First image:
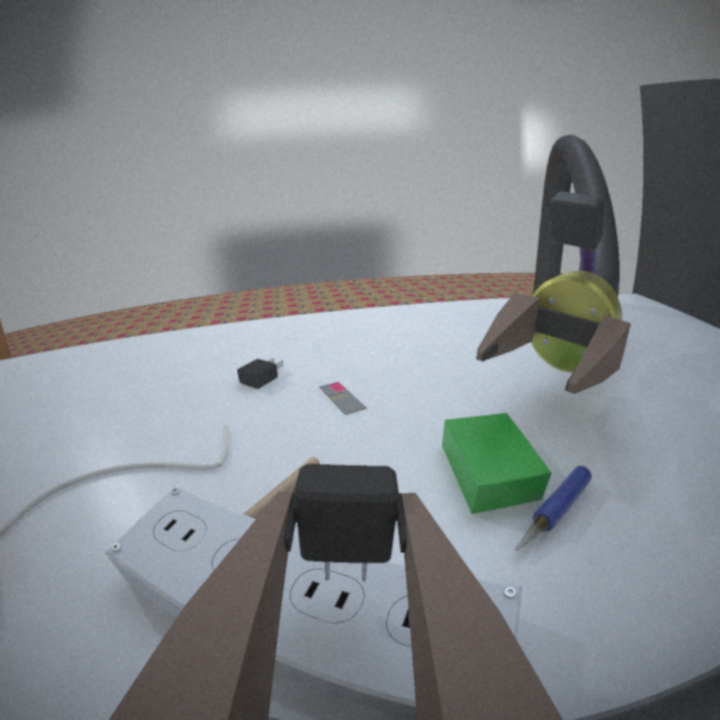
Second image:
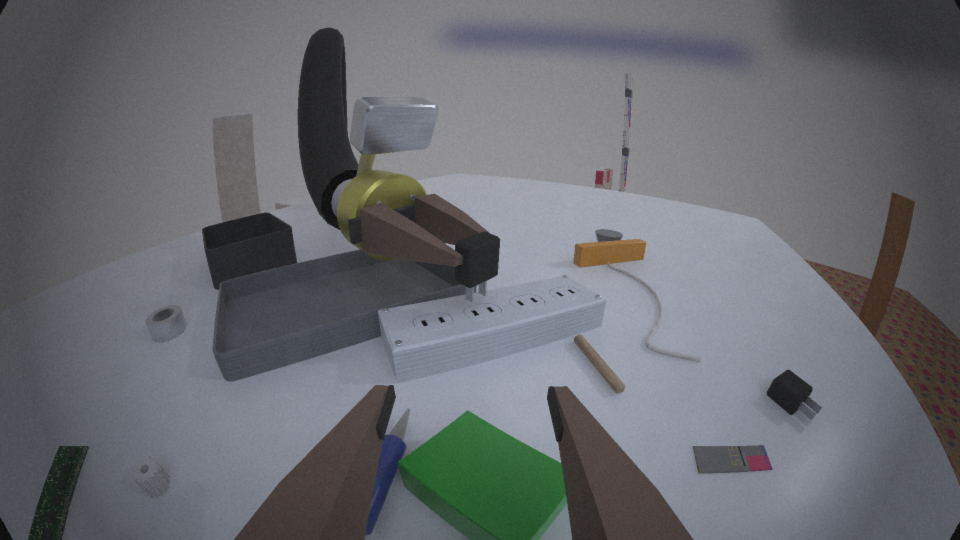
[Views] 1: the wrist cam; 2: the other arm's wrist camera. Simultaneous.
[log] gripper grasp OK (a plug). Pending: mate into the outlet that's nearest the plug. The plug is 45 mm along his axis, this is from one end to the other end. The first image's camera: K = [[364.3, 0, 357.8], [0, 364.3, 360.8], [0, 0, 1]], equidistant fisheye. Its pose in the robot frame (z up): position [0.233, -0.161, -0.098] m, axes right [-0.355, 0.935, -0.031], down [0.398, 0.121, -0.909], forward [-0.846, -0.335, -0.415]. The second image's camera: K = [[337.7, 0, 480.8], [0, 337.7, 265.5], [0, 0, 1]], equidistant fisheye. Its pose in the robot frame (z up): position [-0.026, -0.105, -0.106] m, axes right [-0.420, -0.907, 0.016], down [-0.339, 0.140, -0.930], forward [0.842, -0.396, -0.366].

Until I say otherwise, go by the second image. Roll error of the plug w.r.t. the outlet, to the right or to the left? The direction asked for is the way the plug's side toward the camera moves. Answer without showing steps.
Right
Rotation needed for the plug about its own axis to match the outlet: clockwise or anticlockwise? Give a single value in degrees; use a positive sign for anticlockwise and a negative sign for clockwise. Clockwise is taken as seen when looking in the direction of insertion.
-21
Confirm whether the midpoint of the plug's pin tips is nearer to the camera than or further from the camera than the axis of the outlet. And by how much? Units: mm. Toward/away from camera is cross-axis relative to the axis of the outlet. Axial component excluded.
6.2 mm nearer
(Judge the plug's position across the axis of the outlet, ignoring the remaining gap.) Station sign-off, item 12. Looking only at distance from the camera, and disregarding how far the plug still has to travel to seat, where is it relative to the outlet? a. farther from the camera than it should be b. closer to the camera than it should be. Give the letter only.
b
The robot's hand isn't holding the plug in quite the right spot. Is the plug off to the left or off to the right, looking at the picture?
It's off to the left.
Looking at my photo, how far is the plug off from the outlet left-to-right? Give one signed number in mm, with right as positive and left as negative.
-5.2 mm
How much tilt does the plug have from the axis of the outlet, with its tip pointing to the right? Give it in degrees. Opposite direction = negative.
-1
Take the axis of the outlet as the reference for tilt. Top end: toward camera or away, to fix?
away
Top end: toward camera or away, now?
toward
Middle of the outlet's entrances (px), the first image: [326, 594]
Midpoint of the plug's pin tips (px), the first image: [345, 574]
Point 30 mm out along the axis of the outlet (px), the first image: [318, 551]
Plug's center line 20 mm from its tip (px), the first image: [346, 538]
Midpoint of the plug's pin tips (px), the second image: [475, 297]
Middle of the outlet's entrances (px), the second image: [482, 311]
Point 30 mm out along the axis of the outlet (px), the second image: [483, 274]
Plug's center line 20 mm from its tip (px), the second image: [476, 272]
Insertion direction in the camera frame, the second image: [-0.02, 0.93, 0.37]
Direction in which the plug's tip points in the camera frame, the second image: [-0.04, 0.89, 0.46]
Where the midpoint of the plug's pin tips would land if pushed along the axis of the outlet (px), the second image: [475, 315]
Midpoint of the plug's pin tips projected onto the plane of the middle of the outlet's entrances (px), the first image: [347, 593]
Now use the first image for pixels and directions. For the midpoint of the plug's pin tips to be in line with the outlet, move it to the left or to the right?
Left
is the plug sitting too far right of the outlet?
yes
